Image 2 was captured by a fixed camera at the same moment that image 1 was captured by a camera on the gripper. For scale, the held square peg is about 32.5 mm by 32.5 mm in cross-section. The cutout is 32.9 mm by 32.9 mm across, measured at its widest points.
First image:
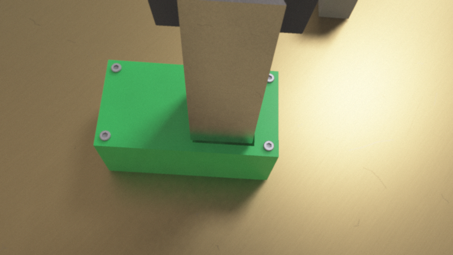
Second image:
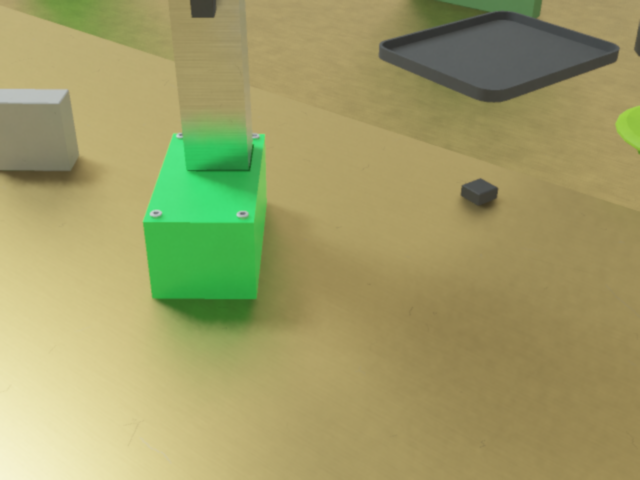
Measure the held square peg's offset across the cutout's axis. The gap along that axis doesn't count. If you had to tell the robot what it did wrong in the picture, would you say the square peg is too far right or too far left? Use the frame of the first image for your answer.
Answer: I'd say it's too far left.
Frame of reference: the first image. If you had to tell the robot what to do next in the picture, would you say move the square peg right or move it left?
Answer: I'd say move it right.
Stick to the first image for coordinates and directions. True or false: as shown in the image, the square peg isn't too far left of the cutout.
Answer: False
